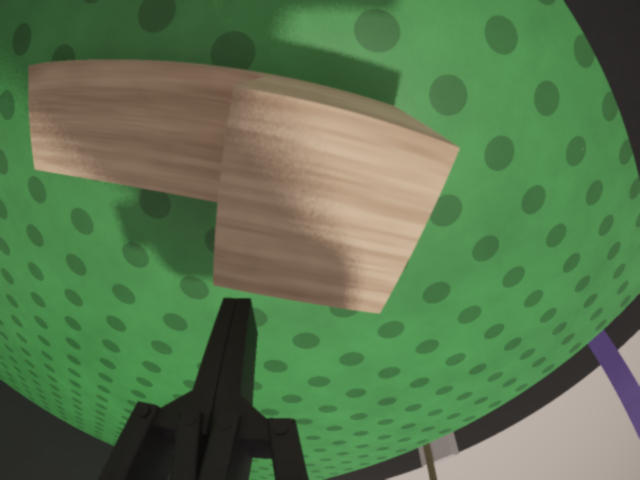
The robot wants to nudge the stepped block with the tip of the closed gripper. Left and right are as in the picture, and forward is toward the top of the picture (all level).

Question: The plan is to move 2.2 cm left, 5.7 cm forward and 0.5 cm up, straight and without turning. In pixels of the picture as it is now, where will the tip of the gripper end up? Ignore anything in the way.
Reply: [144, 196]

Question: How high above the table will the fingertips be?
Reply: 3.5 cm

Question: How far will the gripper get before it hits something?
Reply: All the way

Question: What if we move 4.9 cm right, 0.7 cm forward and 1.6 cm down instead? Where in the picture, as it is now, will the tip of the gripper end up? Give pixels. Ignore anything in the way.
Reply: [359, 277]

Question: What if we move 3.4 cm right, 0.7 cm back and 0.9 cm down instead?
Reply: [324, 311]

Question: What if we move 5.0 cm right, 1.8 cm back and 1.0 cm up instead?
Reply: [364, 359]

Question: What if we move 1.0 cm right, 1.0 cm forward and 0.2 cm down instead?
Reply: [261, 297]

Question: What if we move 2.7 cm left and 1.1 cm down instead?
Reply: [189, 296]

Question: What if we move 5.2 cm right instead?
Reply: [369, 315]

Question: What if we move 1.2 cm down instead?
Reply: [245, 296]
